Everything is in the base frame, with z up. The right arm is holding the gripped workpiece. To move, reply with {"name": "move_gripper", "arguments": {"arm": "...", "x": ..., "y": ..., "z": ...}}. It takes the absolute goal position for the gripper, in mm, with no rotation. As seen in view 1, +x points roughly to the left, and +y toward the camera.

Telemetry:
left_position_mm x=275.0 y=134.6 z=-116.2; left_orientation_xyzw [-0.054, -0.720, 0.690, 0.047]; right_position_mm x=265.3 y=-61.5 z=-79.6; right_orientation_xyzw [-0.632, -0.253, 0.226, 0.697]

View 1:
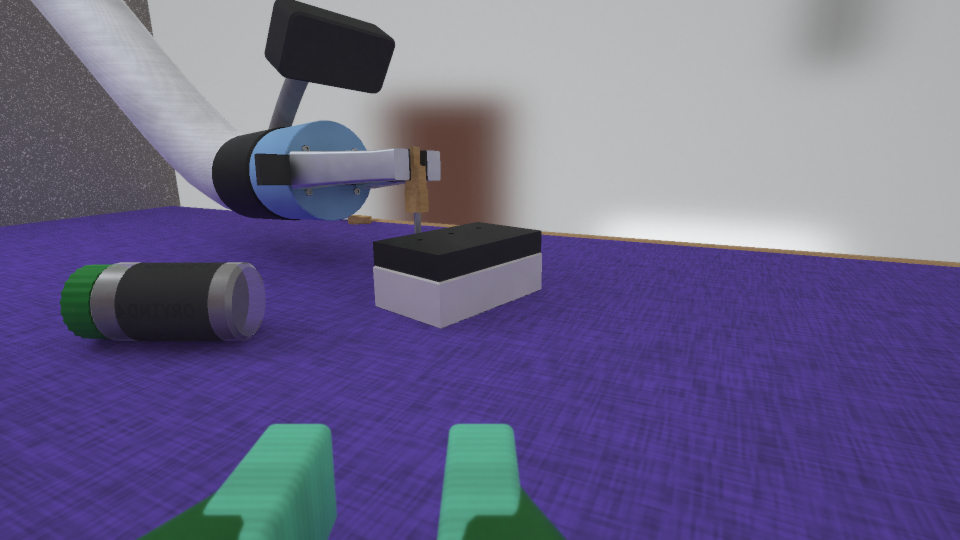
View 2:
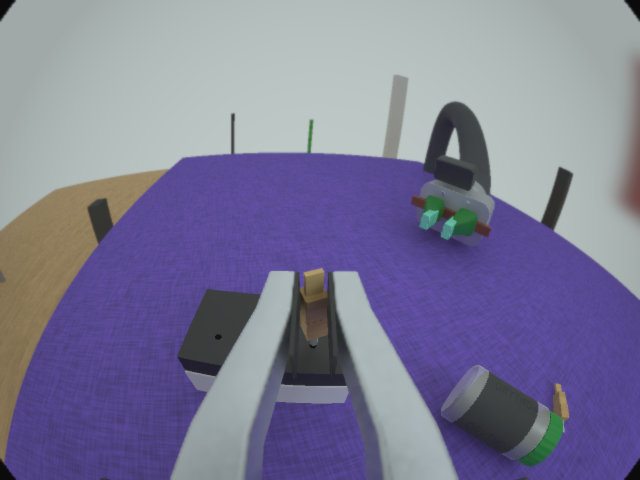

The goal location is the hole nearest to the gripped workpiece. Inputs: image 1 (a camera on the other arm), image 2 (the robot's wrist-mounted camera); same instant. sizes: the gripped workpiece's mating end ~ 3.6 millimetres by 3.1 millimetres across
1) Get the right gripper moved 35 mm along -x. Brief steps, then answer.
Now at x=265.3 y=-61.5 z=-79.6
Move by x=-35.0 y=0.0 z=0.0
x: 265.3 - 35.0 = 230.3
y: -61.5 + 0.0 = -61.5
z: -79.6 + 0.0 = -79.6
=> {"name": "move_gripper", "arguments": {"arm": "right", "x": 230.3, "y": -61.5, "z": -79.6}}
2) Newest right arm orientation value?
[-0.632, -0.253, 0.226, 0.697]
